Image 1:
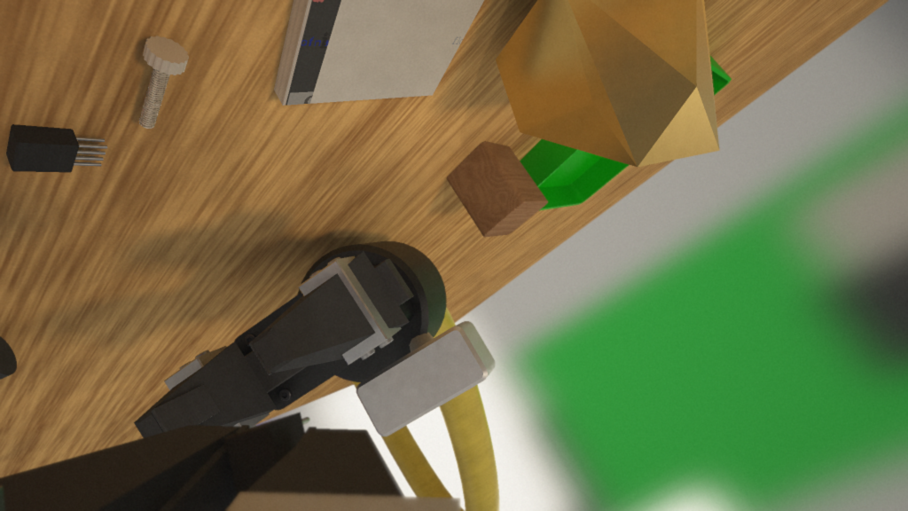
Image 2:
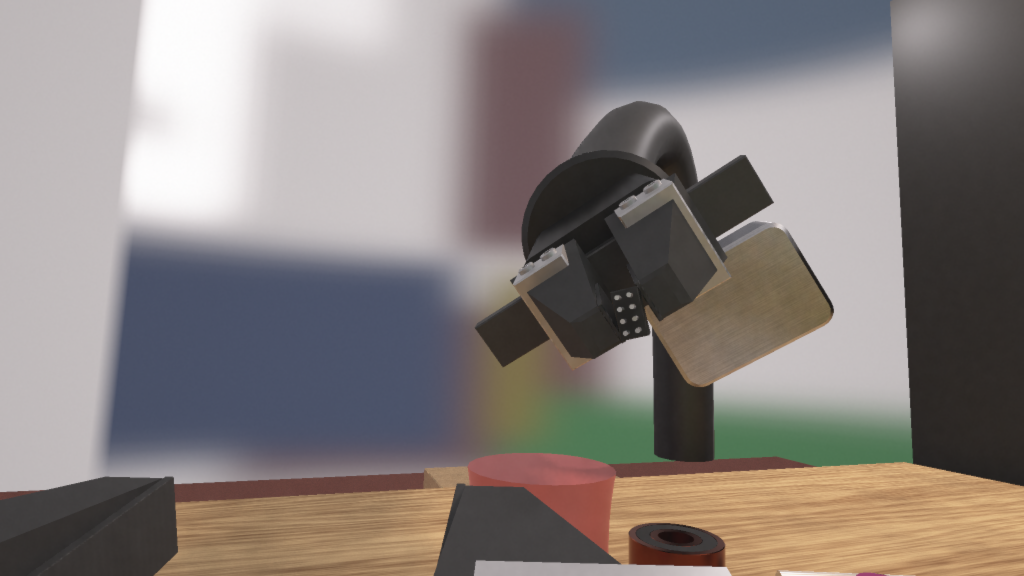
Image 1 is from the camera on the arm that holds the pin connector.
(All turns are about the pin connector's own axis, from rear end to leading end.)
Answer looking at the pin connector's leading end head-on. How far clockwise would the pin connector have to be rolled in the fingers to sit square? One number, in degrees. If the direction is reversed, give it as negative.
-18

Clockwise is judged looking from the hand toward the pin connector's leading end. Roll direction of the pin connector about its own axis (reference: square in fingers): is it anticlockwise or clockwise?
anticlockwise

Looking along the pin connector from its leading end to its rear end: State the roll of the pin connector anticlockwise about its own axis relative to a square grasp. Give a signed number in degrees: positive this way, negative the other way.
-18

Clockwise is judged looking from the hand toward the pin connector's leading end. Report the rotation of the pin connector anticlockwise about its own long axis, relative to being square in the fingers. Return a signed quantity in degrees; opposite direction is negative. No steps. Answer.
18

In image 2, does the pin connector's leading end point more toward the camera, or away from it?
toward
